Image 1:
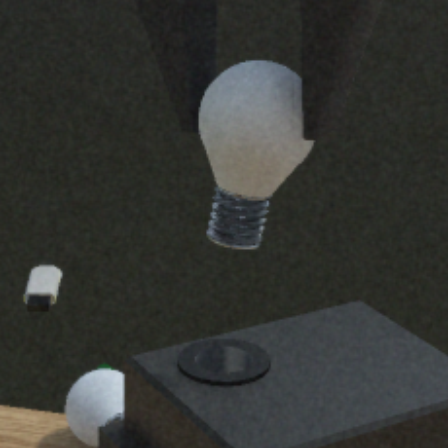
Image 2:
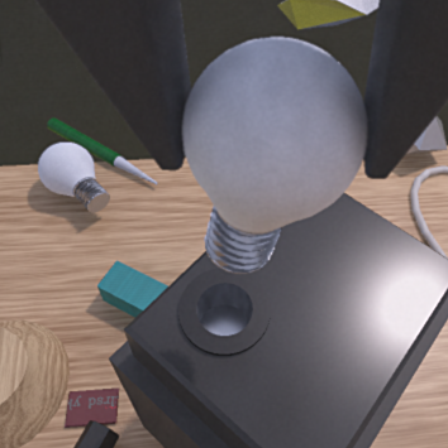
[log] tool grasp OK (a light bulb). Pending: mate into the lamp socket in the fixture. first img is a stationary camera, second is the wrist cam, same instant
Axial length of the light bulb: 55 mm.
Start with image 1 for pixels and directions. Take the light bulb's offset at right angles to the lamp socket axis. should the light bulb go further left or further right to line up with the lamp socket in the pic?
further left
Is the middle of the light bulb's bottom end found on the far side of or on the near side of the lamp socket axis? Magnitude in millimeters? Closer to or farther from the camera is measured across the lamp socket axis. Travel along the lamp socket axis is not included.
near side, 2.5 mm
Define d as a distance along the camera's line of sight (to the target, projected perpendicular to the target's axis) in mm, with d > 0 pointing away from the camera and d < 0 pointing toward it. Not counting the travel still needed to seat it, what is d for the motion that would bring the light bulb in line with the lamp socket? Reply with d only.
2.5
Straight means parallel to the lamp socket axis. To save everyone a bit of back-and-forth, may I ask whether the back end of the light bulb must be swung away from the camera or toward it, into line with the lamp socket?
Toward
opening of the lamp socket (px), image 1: (224, 359)
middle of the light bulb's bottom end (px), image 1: (233, 240)
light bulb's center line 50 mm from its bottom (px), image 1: (266, 80)
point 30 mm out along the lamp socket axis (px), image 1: (226, 269)
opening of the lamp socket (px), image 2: (224, 308)
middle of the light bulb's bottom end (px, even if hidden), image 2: (237, 246)
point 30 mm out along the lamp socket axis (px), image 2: (226, 261)
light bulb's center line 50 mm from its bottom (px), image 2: (290, 80)
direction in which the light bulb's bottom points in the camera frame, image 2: [-0.21, 0.67, 0.71]
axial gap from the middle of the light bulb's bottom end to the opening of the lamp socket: 40.8 mm
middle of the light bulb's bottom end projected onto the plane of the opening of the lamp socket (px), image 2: (233, 313)
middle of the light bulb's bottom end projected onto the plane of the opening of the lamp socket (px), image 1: (230, 363)
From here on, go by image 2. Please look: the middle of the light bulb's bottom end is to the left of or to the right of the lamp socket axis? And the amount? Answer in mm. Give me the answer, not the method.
right, 2.7 mm
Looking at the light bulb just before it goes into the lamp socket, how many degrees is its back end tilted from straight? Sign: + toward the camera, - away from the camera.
-6°
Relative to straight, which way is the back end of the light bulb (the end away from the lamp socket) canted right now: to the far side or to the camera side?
Far side
